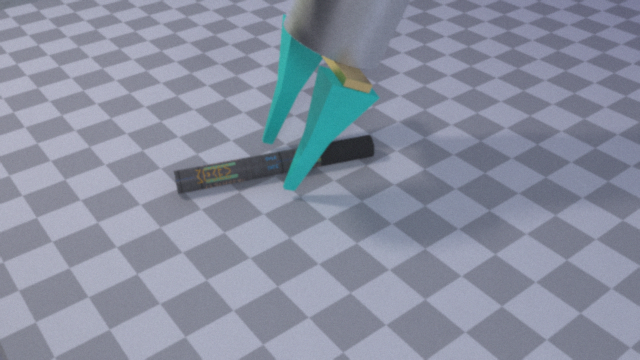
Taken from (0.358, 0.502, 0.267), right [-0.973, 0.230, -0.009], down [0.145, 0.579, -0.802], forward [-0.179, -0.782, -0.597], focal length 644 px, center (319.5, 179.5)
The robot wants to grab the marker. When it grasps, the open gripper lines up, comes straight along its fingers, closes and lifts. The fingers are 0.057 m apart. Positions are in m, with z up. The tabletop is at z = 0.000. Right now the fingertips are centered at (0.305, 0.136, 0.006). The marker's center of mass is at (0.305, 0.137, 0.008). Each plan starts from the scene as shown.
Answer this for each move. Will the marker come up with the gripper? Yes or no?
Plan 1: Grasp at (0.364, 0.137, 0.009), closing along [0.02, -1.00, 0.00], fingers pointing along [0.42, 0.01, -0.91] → Yes
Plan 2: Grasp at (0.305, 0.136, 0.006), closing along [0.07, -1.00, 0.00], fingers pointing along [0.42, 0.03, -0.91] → Yes
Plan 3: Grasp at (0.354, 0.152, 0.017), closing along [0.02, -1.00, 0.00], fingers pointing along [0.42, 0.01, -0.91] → No
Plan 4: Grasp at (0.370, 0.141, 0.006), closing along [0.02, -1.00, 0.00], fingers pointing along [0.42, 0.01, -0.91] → Yes
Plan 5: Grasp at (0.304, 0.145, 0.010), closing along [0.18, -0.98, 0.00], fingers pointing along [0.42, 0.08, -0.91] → Yes
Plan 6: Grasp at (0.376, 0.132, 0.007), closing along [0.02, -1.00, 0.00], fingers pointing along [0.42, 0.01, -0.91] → Yes
